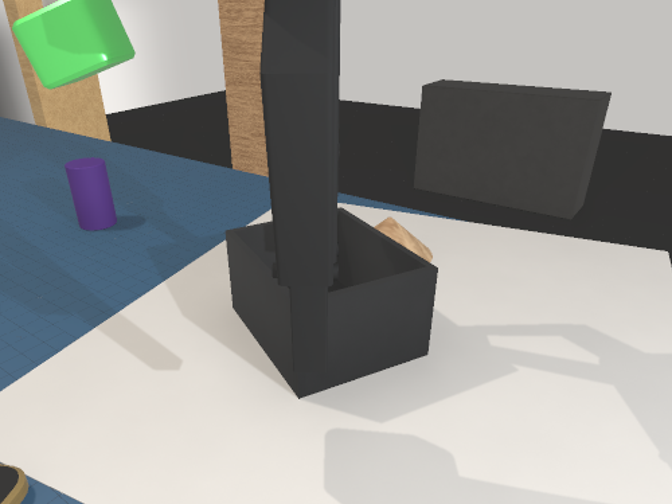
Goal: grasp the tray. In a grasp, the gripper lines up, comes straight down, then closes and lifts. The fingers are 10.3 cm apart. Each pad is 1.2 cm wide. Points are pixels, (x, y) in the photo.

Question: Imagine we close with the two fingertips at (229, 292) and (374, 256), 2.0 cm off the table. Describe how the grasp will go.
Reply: It's held firmly, and lifts cleanly.
